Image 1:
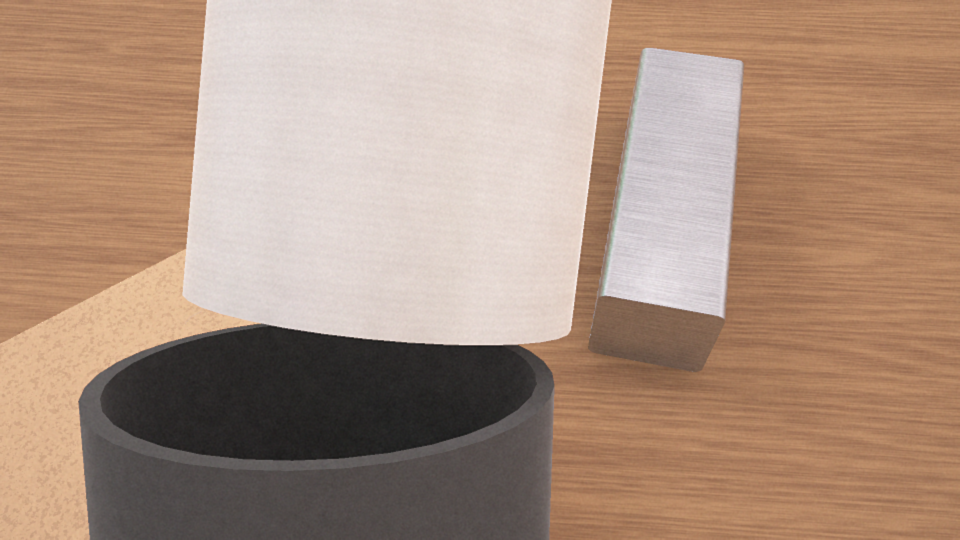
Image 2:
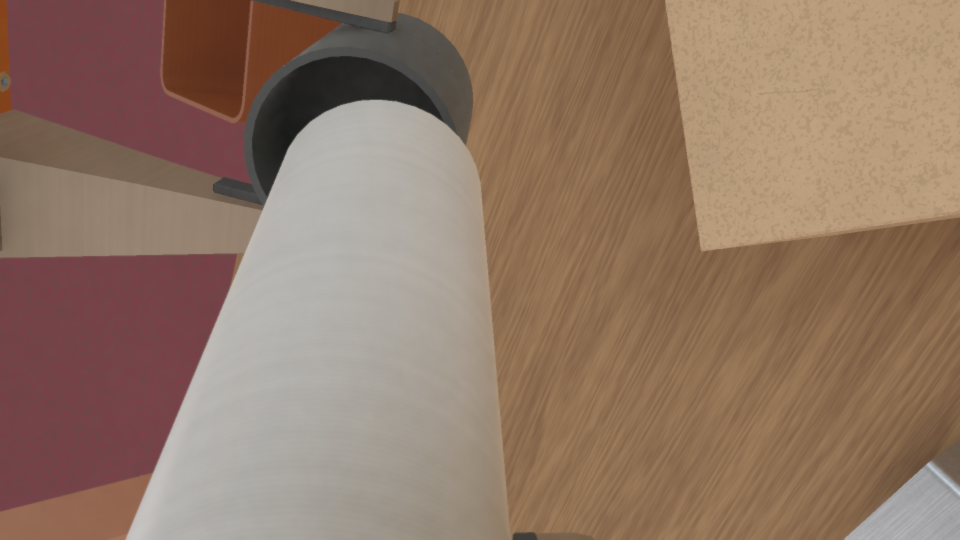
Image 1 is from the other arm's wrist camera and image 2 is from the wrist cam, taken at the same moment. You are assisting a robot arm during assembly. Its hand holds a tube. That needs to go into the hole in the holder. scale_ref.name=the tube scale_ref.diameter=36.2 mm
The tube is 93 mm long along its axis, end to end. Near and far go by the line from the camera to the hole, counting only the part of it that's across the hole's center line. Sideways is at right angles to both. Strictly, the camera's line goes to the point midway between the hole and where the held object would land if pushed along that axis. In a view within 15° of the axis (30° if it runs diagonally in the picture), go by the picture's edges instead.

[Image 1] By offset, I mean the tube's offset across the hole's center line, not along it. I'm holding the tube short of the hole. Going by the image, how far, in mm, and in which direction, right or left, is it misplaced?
5.0 mm, right
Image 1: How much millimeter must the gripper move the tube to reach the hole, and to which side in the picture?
5.0 mm to the left
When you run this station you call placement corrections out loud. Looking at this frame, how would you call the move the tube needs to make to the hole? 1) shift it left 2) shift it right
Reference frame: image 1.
1
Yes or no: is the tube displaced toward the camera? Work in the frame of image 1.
No
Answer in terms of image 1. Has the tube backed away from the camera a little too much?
Yes
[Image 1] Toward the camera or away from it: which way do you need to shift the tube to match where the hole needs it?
Toward
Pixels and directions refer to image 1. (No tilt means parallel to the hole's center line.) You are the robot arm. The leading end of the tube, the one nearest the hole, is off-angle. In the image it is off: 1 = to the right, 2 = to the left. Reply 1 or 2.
2
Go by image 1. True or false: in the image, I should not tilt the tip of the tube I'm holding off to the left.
True
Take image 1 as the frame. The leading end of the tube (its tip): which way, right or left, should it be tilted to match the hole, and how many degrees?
Right, 6°
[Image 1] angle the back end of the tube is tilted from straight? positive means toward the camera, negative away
-5°
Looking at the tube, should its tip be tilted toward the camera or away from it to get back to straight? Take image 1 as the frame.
away
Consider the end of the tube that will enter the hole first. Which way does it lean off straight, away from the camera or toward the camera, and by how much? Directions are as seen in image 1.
Toward the camera, 5°
